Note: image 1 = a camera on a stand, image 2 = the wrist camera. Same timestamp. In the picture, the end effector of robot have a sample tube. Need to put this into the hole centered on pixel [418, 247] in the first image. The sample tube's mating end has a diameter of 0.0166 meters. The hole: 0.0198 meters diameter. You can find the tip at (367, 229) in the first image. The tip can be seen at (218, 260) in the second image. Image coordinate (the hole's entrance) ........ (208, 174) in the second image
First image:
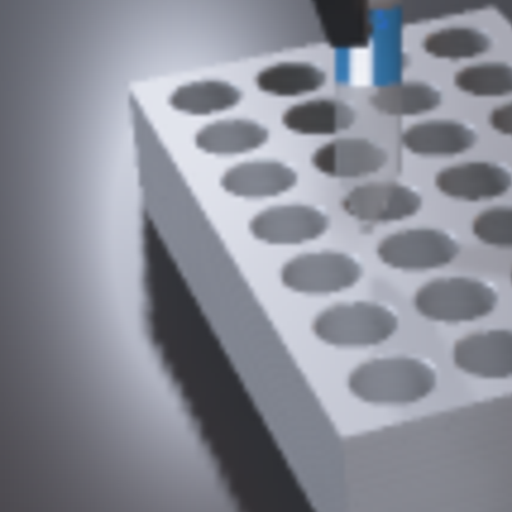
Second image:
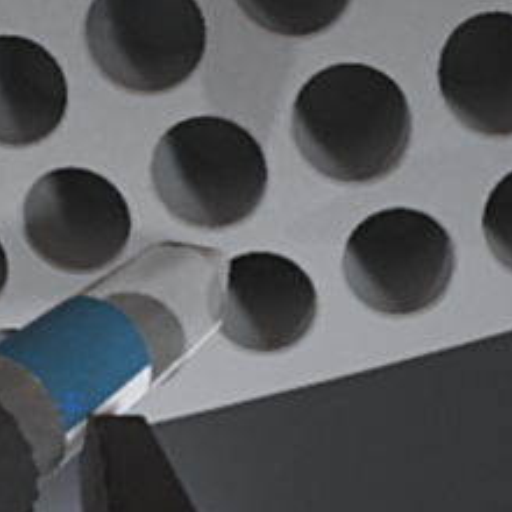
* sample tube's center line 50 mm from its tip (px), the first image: (368, 28)
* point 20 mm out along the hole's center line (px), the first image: (414, 178)
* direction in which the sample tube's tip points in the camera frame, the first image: [-0.01, 0.99, 0.14]
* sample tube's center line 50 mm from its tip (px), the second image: (37, 398)
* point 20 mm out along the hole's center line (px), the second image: (193, 220)
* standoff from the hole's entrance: 7.1 mm
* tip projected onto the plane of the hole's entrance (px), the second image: (222, 242)
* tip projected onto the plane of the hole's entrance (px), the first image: (368, 254)
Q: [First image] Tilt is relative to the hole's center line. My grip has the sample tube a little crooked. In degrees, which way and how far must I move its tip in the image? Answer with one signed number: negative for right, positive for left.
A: -4°
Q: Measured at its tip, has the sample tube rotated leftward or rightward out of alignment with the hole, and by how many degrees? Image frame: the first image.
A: Leftward, 4°
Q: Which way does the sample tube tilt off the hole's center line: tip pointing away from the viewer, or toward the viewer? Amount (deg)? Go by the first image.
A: toward, 19 degrees
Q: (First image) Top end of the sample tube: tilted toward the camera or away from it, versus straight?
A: Away
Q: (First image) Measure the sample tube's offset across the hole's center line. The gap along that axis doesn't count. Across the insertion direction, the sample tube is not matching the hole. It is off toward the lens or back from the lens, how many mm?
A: Toward the lens, 1.6 mm.
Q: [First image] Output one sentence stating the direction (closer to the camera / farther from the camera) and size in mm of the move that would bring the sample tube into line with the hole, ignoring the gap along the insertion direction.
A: Move it 1.6 mm farther from the camera.
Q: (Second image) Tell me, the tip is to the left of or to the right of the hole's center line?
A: right
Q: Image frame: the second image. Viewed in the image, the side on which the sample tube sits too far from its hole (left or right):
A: Right
